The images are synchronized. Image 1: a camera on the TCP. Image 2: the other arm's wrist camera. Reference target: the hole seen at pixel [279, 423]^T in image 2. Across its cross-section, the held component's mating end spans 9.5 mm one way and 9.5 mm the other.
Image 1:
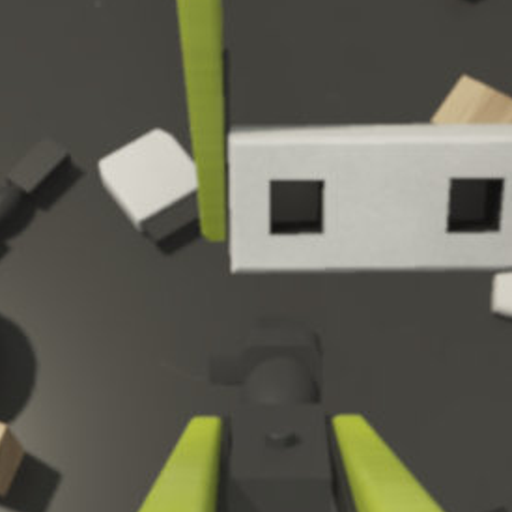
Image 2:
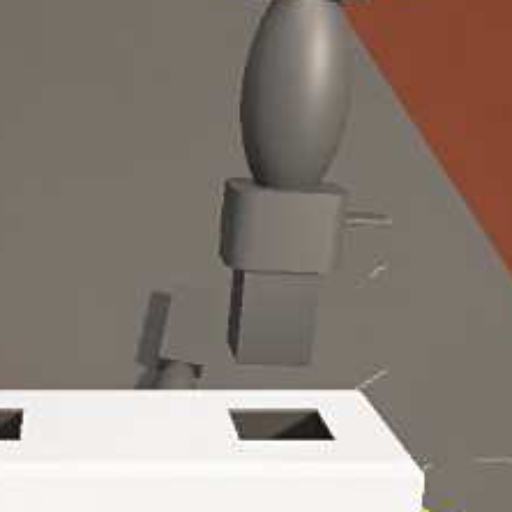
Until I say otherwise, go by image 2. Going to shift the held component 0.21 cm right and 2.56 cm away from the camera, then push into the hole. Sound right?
Not yet. That move goes the wrong way. Tilt the held component's rear end 2° left, pivoting on its tip. Shift the held component 0.21 cm right and 2.56 cm towards the camera. Then slide it straight in.
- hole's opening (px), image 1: [296, 207]
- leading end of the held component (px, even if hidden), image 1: [282, 338]
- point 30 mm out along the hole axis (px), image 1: [306, 242]
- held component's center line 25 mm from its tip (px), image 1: [281, 384]
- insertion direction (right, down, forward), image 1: [-0.01, -0.39, 0.92]
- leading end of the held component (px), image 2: [266, 355]
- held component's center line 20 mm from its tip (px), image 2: [284, 199]
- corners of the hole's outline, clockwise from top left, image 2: [228, 409], [315, 409], [334, 439], [241, 439]
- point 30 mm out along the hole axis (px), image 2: [301, 140]
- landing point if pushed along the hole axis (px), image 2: [266, 357]
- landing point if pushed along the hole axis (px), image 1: [282, 337]
